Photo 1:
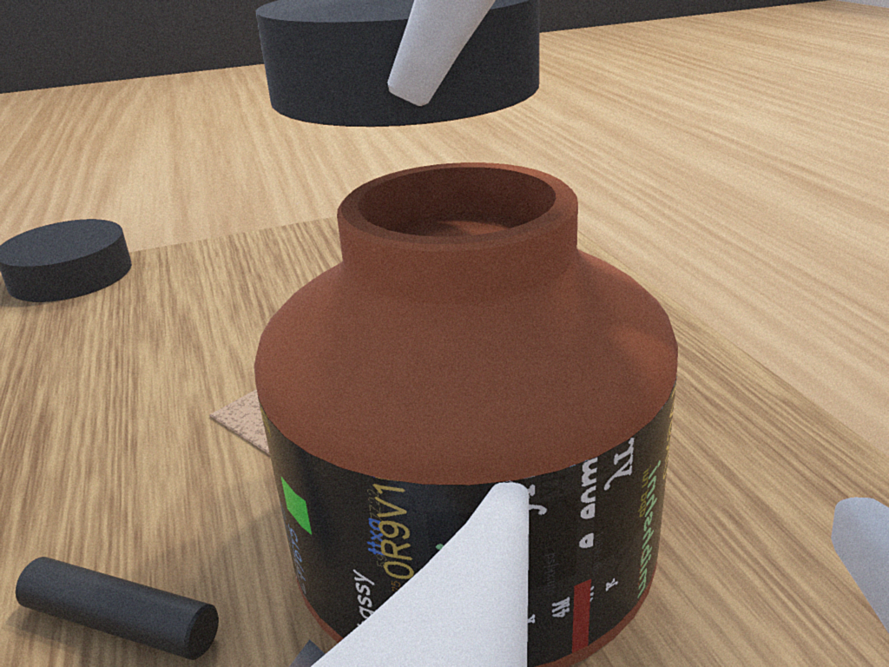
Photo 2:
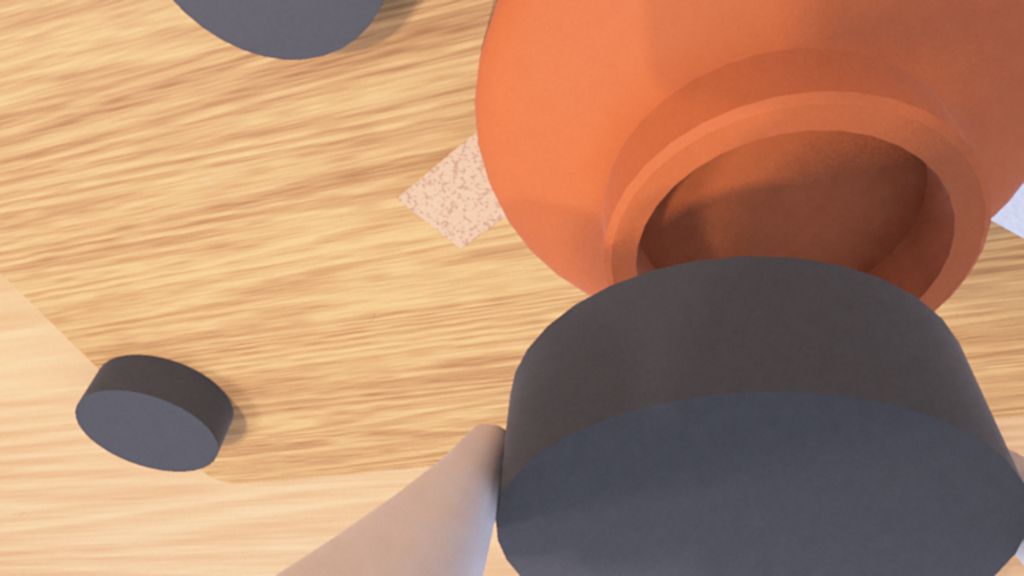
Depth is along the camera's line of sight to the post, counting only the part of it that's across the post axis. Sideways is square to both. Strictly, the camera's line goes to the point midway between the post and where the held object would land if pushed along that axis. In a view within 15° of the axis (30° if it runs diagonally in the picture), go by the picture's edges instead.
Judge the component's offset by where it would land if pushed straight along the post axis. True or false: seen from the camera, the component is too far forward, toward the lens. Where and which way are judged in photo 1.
False
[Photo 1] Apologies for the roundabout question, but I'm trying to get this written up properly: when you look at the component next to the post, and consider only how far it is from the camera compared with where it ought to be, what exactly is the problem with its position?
It's too far from the camera
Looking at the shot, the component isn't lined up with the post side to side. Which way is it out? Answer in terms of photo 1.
Left
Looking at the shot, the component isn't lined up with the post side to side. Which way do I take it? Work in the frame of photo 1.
Right
